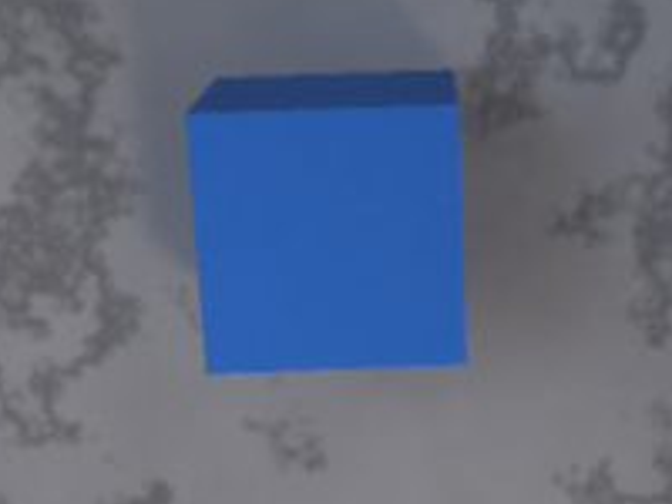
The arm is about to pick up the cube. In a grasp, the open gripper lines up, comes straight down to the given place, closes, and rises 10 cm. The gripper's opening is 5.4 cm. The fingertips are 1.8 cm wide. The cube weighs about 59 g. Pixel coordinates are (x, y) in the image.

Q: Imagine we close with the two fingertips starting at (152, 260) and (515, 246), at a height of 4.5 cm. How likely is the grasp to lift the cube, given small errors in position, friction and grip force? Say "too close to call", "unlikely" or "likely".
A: unlikely
